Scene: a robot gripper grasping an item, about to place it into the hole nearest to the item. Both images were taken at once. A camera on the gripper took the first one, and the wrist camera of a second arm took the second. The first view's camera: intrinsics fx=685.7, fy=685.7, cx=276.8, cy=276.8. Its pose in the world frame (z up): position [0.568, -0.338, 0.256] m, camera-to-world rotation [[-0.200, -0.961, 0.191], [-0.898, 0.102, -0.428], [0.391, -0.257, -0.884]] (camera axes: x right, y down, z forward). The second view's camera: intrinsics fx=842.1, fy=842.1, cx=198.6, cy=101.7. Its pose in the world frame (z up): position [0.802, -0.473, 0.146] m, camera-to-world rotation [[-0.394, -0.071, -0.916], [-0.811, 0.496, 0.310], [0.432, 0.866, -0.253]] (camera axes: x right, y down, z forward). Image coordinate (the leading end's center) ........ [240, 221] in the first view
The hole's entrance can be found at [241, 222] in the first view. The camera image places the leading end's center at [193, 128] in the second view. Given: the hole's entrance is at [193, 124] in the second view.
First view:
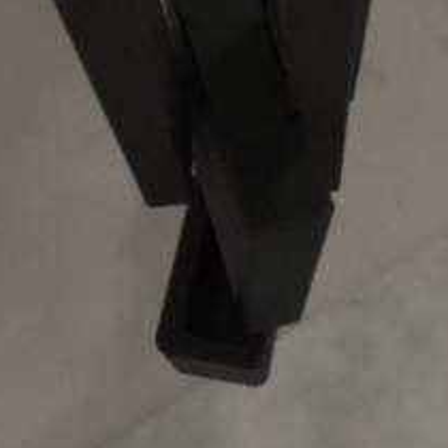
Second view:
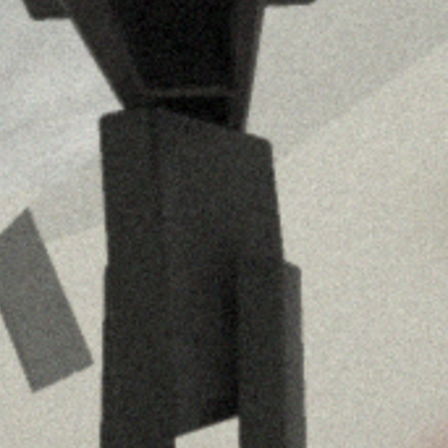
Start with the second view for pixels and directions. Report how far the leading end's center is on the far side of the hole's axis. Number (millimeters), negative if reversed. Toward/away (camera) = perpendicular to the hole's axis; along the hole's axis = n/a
0.0

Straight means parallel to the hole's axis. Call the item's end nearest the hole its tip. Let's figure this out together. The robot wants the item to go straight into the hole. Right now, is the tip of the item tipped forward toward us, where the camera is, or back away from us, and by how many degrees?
Back away from us, 2 degrees.

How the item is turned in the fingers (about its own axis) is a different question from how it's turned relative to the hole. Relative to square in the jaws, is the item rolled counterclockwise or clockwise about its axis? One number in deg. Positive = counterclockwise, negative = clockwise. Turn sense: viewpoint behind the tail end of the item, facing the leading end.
13

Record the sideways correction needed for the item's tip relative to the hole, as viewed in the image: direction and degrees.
Right, 2°

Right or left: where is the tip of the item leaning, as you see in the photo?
left

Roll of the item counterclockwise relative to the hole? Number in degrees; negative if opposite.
28

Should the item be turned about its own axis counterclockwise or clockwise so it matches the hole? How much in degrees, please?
28 deg clockwise
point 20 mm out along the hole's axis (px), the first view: [236, 190]
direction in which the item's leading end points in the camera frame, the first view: [-0.05, 0.32, 0.95]
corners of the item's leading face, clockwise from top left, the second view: [100, 114], [151, 102], [268, 139], [225, 147]
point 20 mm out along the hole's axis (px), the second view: [197, 208]
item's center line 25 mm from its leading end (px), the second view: [203, 233]
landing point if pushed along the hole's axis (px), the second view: [193, 124]
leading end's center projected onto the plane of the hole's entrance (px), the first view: [240, 222]

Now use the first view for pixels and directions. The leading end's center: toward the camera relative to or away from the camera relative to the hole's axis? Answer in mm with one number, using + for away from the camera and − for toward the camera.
0.0
